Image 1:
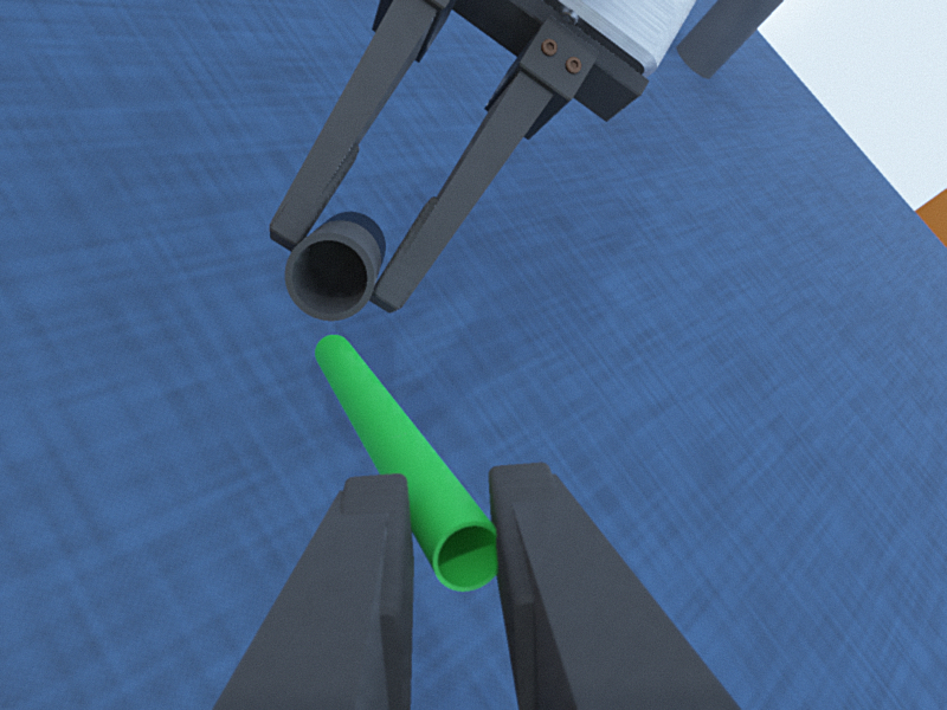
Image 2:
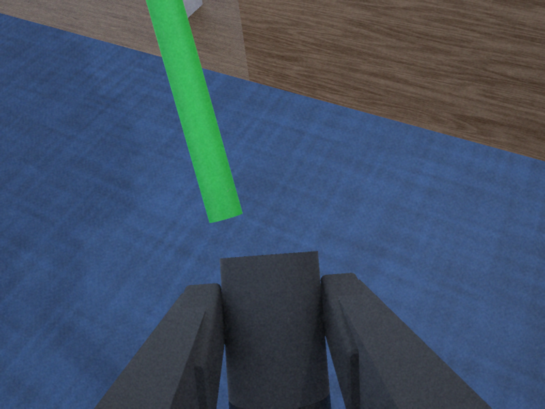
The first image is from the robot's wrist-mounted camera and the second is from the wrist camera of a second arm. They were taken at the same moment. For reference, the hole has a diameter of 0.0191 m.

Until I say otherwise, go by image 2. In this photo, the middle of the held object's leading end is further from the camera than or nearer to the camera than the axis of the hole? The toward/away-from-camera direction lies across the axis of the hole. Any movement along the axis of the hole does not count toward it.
Further
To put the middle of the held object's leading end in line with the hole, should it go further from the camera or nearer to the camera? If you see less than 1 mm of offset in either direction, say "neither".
Nearer
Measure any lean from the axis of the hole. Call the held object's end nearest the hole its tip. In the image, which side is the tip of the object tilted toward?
Right
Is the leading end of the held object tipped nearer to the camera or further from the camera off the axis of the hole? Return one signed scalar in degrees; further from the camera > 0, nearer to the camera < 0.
9.0
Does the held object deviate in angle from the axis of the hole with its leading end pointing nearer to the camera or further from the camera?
Further
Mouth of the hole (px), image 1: (329, 277)
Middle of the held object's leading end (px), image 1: (333, 352)
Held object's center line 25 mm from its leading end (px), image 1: (350, 377)
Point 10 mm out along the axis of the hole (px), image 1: (325, 284)
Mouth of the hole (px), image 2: (268, 254)
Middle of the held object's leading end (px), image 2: (226, 218)
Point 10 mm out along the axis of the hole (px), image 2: (265, 211)
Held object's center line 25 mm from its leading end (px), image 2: (199, 125)
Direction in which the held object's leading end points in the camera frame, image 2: [0.27, 0.96, 0.06]
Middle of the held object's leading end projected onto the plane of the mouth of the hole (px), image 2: (228, 257)
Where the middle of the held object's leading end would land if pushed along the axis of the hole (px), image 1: (337, 342)
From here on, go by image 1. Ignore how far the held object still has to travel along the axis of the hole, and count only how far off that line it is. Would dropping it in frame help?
No
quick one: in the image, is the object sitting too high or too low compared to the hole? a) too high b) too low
b
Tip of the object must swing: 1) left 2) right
2
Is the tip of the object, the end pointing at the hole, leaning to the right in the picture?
No
